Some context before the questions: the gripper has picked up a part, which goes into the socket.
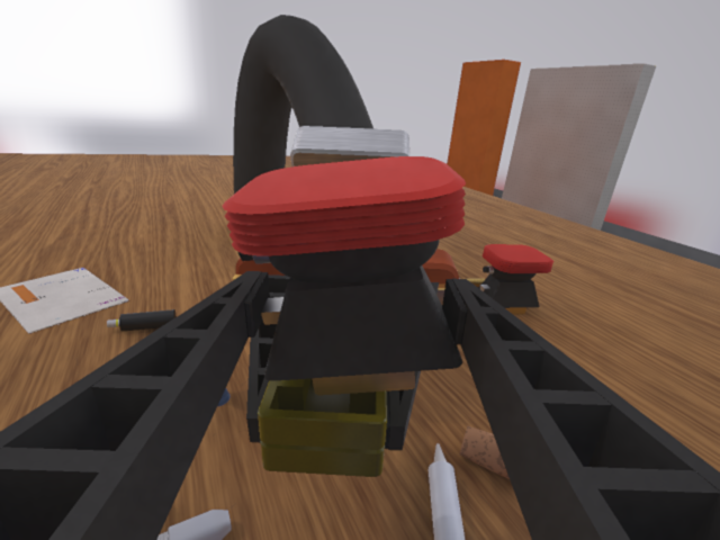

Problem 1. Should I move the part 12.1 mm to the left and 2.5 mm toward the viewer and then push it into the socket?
Not yet. Tilt the part's tail end 7.5 degrees to the right, pivoting on its tip. Then make that move, and slide it straight in.
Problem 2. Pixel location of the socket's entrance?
[328, 376]
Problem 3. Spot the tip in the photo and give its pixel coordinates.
[365, 361]
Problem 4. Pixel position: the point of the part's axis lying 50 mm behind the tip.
[349, 219]
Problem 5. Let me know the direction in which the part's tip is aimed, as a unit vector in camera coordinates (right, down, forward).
[0.09, 0.90, 0.42]
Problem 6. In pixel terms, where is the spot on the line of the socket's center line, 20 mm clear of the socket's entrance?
[328, 325]
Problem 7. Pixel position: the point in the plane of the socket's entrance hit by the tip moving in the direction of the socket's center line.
[364, 372]
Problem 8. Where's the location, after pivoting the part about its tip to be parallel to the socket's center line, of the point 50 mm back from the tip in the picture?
[372, 217]
